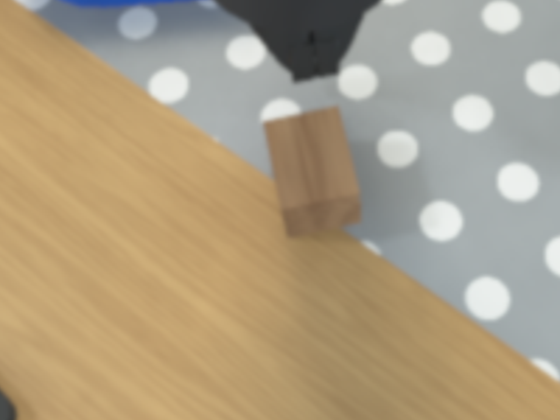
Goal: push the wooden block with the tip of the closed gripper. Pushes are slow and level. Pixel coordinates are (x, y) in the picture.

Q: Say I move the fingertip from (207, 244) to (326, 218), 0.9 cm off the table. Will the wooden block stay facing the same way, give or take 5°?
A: No
